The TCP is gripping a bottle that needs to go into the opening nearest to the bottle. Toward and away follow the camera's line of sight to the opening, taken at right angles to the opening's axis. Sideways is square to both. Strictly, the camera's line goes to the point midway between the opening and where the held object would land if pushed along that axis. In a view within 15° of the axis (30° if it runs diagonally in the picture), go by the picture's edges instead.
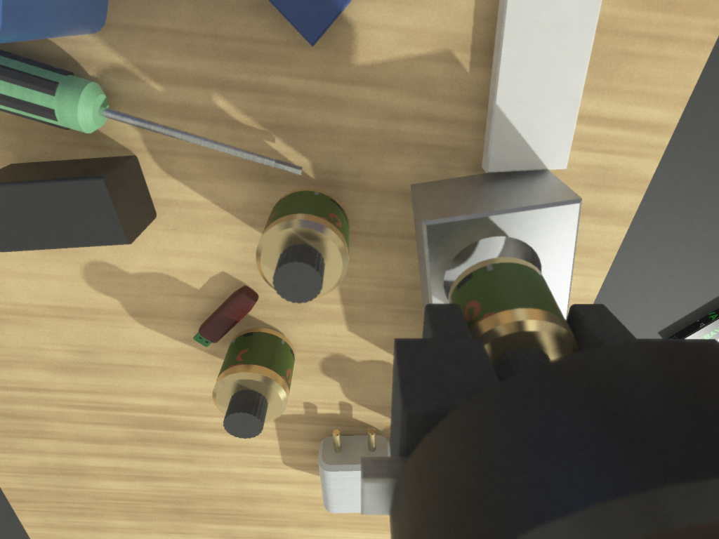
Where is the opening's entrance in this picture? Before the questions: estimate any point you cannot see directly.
(492, 279)

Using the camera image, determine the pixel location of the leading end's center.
(495, 292)

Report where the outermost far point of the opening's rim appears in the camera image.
(508, 313)

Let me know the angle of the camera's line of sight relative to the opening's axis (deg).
37

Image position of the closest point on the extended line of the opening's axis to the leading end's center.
(495, 286)

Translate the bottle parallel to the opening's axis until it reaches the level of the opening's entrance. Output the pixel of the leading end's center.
(491, 285)

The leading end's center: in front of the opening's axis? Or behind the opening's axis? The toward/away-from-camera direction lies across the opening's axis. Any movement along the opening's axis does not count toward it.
Behind

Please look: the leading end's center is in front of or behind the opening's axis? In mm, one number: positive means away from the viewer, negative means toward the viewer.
2.0

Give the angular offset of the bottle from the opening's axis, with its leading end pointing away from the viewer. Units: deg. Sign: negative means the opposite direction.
-3

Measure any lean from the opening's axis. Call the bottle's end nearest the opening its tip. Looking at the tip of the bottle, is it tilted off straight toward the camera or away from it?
Toward

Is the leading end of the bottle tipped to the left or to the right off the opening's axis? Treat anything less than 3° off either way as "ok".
Right

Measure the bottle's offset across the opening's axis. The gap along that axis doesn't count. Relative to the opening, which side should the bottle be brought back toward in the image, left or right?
Right

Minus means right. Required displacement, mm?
-1.0 mm
